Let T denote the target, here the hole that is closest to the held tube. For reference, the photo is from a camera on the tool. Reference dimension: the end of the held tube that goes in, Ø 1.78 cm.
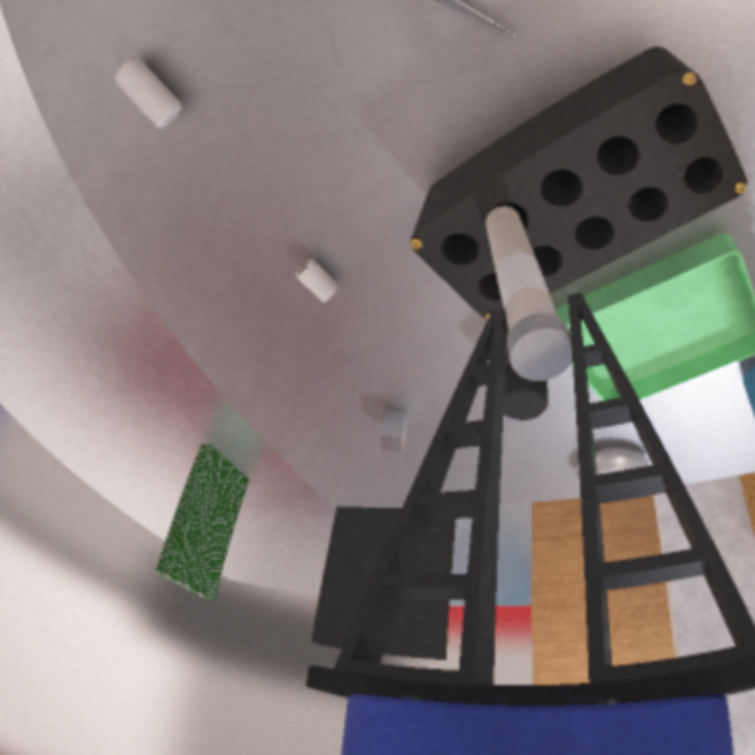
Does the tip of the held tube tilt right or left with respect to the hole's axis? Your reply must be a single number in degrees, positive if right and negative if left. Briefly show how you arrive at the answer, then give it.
Tip at (502, 221)
50 mm back along its center line: (515, 265)
If it were straight, that would be at (497, 281)
The difference has a component of 16.8 px right
At about 2.28 px/mm, that's 16.8 / 2.28 = 7.4 mm
Its back end leans asin(7.4 / 50) = 9° that way, so its tip points left
Answer: -9
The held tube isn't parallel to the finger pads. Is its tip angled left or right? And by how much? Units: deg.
12° left
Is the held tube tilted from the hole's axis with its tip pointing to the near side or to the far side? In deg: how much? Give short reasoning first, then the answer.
Tip at (502, 221)
50 mm back along its center line: (515, 265)
If it were straight, that would be at (497, 281)
The difference has a component of 16.0 px to the near side
At about 1.79 px/mm, that's 16.0 / 1.79 = 8.9 mm
Its back end leans asin(8.9 / 50) = 10° that way, so its tip points to the far side
Answer: 10° to the far side
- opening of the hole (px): (508, 219)
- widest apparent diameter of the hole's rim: 41 px
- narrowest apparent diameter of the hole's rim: 34 px
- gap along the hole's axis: 2.0 mm
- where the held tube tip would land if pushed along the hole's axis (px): (503, 219)
